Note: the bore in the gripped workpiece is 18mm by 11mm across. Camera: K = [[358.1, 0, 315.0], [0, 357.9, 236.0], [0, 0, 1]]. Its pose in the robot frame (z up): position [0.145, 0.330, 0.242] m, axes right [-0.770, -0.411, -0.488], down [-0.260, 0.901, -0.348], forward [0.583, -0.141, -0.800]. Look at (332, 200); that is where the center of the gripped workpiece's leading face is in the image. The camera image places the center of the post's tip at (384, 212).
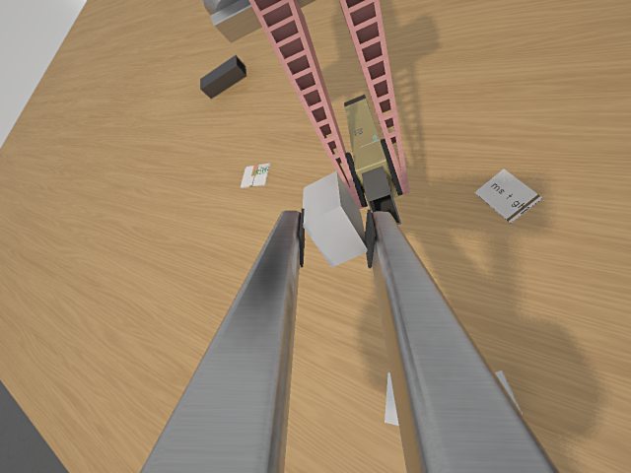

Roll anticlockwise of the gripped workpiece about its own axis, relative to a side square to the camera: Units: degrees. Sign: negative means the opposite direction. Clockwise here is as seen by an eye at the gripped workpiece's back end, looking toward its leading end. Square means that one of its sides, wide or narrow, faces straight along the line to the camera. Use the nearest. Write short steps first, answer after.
Across its leading end, its midline runs from (316, 207) to (349, 192)
Square to the camera, that would run from (314, 201) to (351, 198)
So it's rolled about 24° anticlockwise
=> 24
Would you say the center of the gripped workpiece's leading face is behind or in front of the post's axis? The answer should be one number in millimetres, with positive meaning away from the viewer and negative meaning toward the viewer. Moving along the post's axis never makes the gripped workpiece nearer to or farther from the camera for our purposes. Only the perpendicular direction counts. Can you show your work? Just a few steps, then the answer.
Leading end at (332, 200), post at (384, 212)
Gap along the axis ≈ 0.6 mm
Pushed straight on, it lands at (332, 199)
Its miss has a component of 21.0 px toward the viewer
Scale that way ≈ 1.97 px/mm
Offset = 21.0 / 1.97 = 10.7 mm
=> -10.7
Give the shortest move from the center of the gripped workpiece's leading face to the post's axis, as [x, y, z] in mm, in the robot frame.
[-16.7, -5.1, -15.6]
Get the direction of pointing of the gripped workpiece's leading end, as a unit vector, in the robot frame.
[0.63, -0.63, -0.45]
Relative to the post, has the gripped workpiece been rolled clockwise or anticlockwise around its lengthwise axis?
anticlockwise
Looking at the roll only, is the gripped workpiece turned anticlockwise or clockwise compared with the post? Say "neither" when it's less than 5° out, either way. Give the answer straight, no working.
anticlockwise
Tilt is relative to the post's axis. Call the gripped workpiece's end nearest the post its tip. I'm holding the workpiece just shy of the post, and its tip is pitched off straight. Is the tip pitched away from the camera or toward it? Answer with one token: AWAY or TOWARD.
AWAY
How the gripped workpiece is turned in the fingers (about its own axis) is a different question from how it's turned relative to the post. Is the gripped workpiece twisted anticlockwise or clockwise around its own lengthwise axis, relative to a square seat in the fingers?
anticlockwise
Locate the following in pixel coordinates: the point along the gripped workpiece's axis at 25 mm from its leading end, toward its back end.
(335, 233)
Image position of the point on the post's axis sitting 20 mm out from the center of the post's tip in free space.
(391, 240)
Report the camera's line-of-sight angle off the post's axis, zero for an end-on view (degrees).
34°
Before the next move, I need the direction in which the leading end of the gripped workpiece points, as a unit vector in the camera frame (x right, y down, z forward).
[0.00, -0.57, 0.82]
